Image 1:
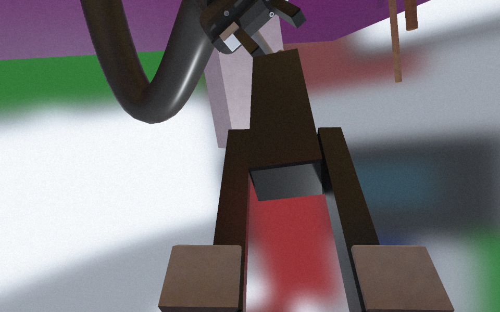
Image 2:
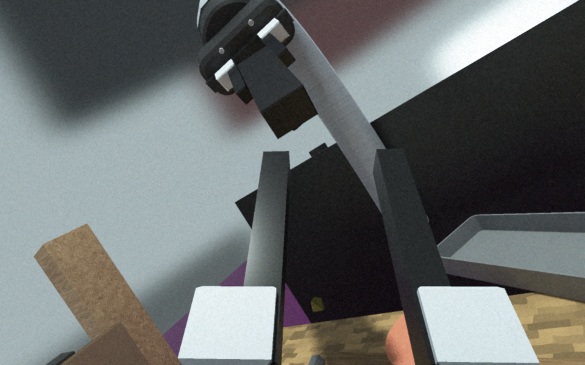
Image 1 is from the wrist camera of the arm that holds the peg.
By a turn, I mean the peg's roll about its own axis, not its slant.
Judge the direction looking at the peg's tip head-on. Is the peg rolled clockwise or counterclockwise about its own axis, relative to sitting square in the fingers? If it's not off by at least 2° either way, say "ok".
Clockwise
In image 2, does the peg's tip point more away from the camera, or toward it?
Toward
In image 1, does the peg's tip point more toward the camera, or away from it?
Away
